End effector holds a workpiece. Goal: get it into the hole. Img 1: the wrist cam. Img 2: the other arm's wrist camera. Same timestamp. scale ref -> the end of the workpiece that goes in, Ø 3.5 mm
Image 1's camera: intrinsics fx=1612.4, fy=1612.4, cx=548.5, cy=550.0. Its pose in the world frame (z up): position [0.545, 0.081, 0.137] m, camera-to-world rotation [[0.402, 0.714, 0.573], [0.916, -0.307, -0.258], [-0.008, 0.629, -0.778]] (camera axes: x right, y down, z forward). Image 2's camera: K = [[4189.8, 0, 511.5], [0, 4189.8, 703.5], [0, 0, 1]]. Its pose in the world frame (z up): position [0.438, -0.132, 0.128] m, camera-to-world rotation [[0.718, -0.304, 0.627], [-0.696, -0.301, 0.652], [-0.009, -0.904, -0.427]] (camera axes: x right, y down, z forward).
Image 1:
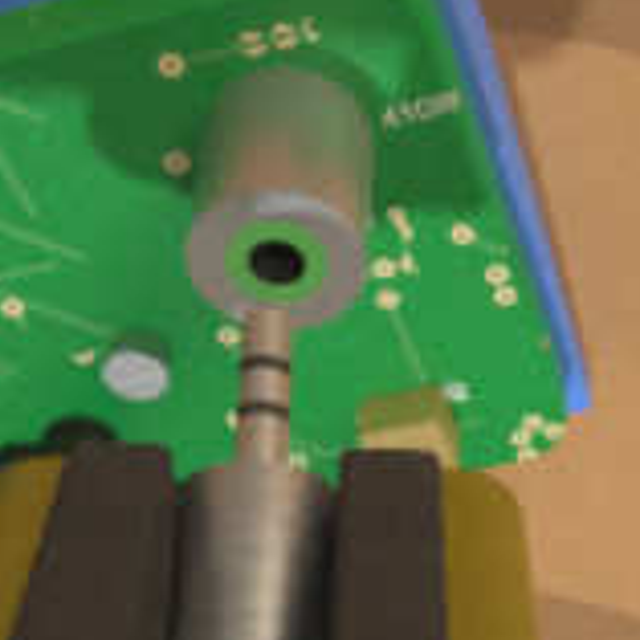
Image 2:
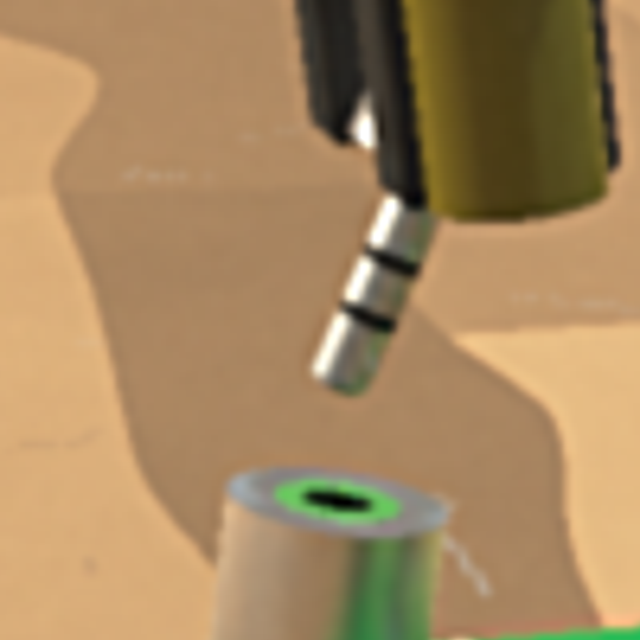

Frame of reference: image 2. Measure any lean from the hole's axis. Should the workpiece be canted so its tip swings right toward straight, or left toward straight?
Right
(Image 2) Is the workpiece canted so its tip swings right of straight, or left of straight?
Left
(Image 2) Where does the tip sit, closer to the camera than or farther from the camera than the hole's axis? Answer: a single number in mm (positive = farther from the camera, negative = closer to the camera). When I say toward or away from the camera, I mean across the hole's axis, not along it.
0
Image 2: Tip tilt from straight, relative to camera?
6° toward the camera.
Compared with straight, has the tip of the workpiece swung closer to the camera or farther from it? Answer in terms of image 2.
closer
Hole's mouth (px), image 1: (276, 262)
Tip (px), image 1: (268, 315)
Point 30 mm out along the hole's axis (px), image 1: (240, 581)
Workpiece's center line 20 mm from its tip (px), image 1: (254, 581)
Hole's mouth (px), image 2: (337, 501)
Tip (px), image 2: (337, 388)
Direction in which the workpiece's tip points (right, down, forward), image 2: [-0.40, 0.89, 0.21]
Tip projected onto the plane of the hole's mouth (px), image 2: (322, 501)
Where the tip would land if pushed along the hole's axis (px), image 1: (275, 252)
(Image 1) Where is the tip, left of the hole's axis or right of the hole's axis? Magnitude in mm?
0 mm
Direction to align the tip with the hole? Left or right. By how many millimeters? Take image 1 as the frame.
0 mm
